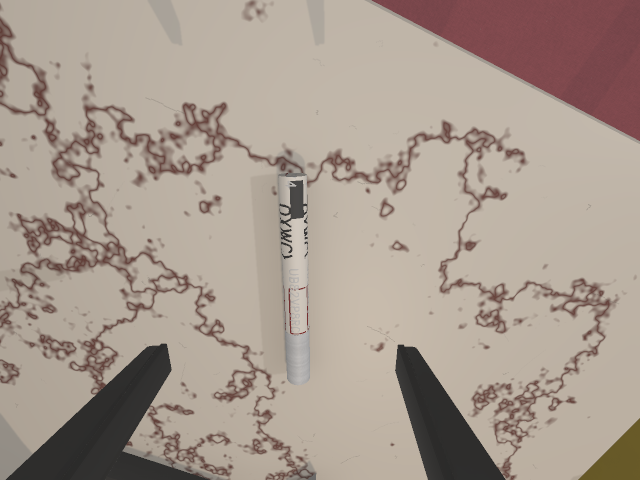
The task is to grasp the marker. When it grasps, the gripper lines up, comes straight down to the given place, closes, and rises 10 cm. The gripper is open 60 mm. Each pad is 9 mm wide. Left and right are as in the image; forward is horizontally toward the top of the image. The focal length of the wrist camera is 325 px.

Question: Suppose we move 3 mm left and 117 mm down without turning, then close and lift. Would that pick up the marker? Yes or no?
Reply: Yes

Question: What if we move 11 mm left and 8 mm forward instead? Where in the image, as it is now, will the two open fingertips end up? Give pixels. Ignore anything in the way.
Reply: (123, 329) and (356, 330)

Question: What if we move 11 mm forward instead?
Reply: (163, 320) and (399, 321)

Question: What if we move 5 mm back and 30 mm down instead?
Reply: (208, 311) and (377, 312)

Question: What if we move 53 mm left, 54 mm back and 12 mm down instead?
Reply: (60, 458) and (228, 459)

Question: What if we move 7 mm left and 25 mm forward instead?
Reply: (125, 269) and (376, 269)

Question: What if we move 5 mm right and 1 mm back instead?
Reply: (189, 360) and (414, 361)

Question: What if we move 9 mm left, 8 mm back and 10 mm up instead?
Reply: (121, 411) and (366, 412)
